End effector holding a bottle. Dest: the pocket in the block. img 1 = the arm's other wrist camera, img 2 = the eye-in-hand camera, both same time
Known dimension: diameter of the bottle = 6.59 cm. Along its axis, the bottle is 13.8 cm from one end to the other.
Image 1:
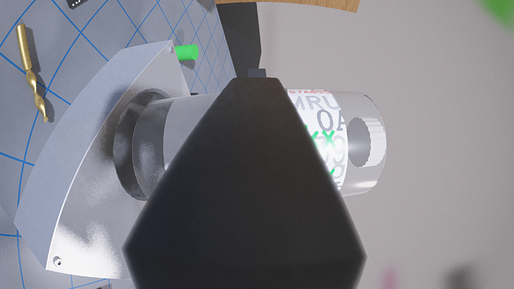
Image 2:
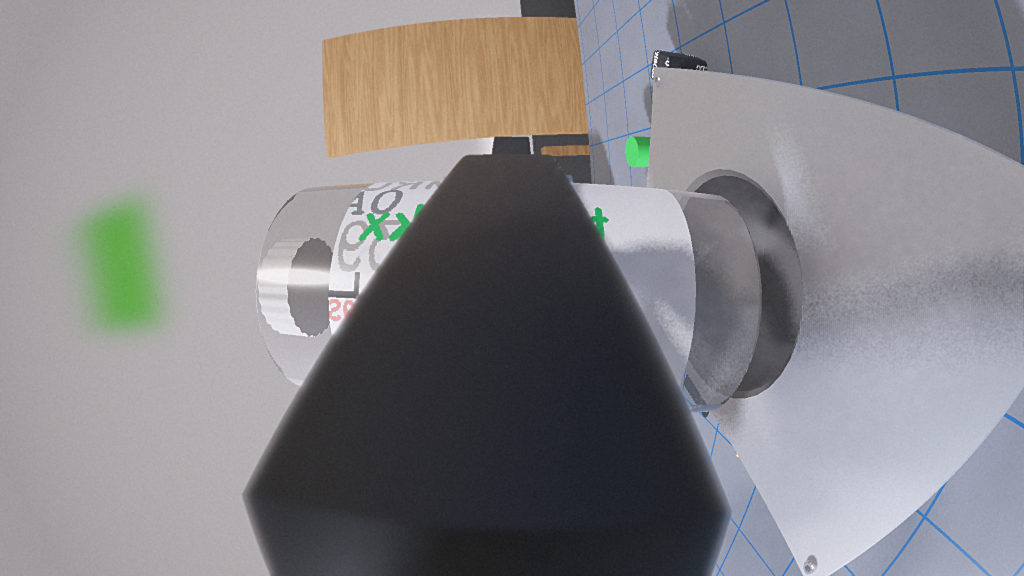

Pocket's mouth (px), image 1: [154, 145]
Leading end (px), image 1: [159, 153]
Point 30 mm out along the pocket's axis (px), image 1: [193, 150]
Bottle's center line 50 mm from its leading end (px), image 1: [238, 149]
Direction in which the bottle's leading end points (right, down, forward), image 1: [-1.00, 0.06, -0.03]
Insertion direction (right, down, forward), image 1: [-0.99, -0.10, 0.12]
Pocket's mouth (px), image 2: [720, 285]
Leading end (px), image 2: [708, 303]
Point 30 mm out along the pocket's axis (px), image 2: [640, 295]
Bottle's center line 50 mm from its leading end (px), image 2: [548, 297]
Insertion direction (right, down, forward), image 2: [0.99, -0.11, 0.10]
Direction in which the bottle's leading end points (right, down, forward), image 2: [1.00, 0.04, -0.07]
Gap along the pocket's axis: 8 mm
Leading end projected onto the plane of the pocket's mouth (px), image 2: [729, 299]
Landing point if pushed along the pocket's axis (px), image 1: [149, 152]
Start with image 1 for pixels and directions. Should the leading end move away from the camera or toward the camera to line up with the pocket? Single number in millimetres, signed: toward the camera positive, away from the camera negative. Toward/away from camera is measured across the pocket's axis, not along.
-4
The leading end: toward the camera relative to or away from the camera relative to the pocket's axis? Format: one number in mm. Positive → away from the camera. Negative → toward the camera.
-4
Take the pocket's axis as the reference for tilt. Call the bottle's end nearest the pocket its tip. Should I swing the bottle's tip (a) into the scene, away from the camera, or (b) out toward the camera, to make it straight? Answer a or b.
a
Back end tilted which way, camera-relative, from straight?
Away from the camera.
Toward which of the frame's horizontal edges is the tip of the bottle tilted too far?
Toward the bottom edge
